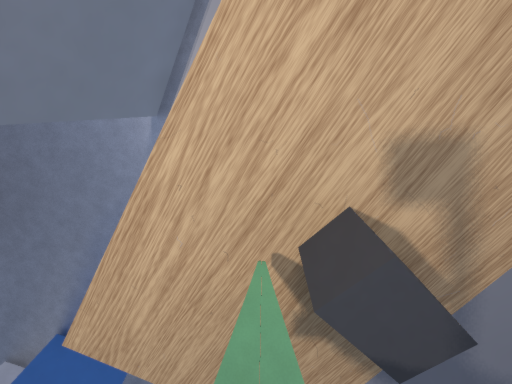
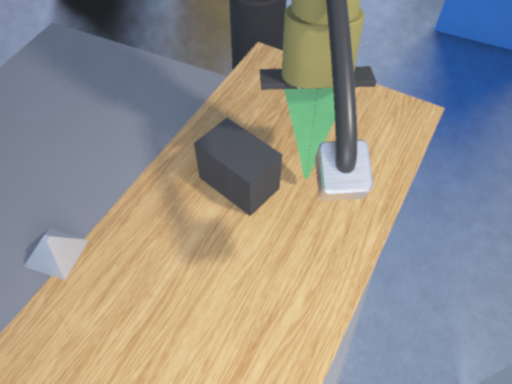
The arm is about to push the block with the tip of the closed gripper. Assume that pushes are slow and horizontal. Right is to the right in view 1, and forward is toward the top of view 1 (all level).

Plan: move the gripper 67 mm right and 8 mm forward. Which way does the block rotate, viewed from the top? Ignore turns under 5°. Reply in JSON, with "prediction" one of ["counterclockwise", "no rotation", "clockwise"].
{"prediction": "clockwise"}

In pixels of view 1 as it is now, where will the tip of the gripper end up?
(360, 257)

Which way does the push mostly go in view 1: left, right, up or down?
right
